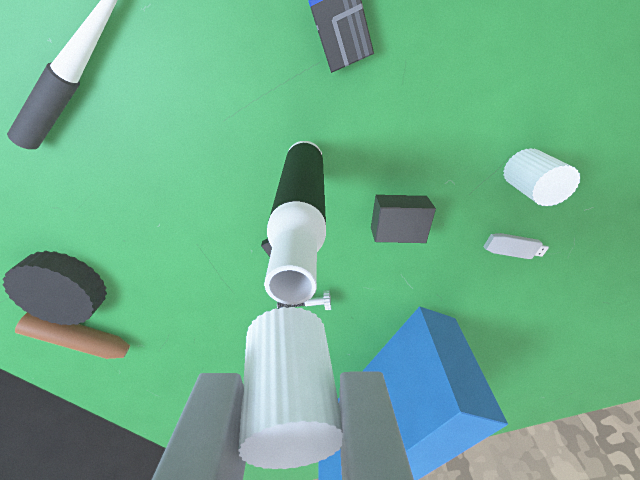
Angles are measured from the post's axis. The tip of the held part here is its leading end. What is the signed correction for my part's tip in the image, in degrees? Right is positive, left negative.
8°
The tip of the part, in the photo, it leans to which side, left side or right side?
left
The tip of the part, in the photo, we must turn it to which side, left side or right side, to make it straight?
right
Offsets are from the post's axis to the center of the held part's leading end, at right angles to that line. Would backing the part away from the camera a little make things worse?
Yes
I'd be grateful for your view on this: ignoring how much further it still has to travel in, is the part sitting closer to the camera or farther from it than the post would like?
farther
